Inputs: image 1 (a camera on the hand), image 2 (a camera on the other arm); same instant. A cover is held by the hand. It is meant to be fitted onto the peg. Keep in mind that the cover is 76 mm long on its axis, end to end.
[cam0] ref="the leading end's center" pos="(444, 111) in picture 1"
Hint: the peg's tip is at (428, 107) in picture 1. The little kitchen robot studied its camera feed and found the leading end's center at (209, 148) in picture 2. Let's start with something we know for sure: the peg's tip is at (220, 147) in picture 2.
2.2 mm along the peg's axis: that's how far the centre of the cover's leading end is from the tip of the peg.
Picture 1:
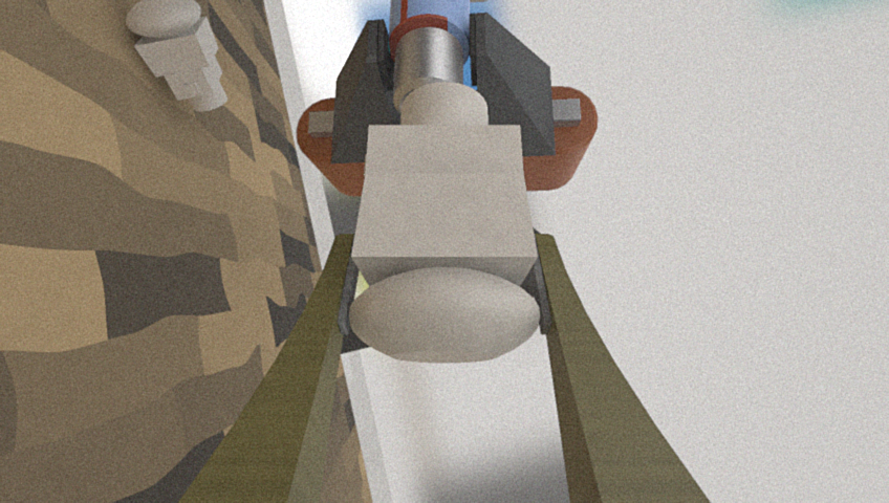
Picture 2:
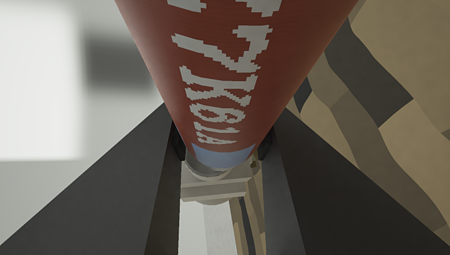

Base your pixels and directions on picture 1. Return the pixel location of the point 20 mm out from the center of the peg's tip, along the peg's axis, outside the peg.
(427, 161)
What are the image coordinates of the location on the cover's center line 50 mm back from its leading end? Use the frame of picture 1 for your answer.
(444, 260)
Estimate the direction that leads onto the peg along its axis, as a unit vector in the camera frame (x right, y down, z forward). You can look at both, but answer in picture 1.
[0.00, -0.94, 0.35]
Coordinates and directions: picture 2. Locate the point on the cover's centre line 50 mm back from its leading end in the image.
(211, 167)
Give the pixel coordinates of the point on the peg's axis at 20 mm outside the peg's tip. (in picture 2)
(219, 157)
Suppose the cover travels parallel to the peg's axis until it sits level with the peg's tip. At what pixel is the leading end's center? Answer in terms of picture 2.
(209, 146)
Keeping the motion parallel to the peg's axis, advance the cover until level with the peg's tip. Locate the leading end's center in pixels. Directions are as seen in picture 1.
(444, 106)
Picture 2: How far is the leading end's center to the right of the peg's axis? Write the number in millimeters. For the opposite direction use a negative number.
-5.1
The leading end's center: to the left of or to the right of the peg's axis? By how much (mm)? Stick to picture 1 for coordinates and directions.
right, 5.0 mm
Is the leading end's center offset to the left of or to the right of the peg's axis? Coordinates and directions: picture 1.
right
